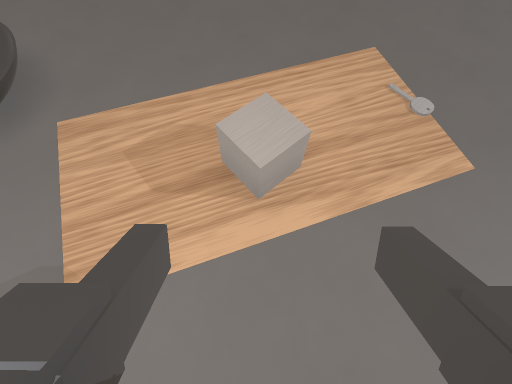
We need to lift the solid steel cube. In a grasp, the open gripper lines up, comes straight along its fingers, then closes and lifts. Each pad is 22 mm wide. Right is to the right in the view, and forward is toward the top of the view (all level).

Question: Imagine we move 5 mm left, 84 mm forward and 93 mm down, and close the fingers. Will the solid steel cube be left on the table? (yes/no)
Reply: yes
